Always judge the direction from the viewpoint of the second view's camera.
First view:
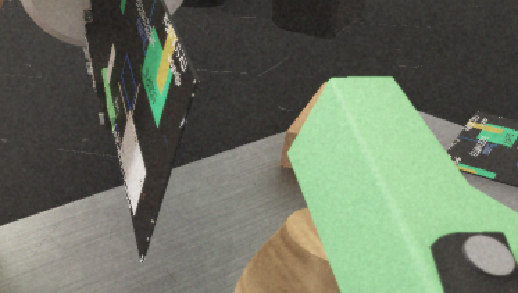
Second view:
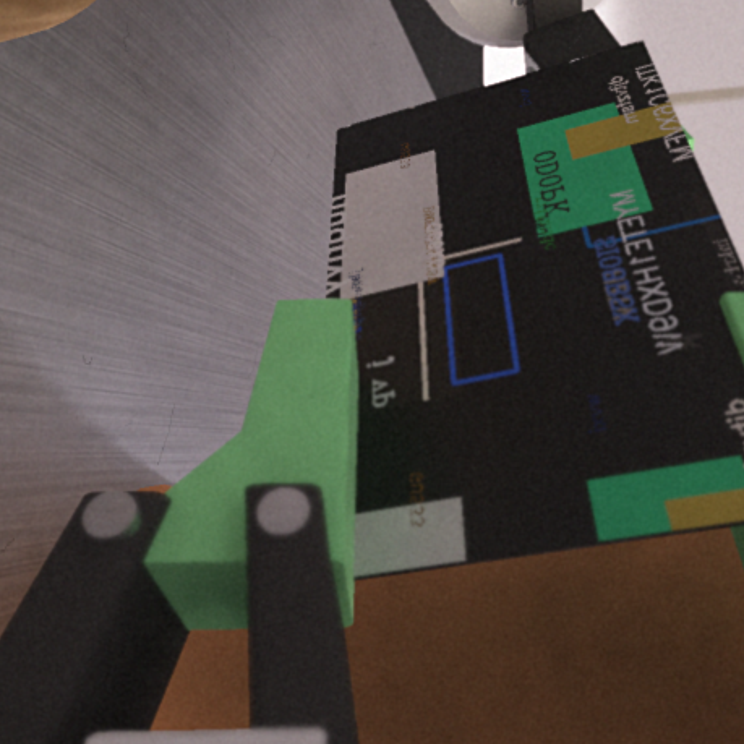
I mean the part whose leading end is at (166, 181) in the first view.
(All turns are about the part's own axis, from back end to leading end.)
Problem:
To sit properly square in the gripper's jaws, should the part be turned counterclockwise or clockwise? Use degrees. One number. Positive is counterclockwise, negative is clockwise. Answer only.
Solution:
-17
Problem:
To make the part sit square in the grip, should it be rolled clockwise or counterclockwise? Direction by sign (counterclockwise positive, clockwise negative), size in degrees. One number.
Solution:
-17
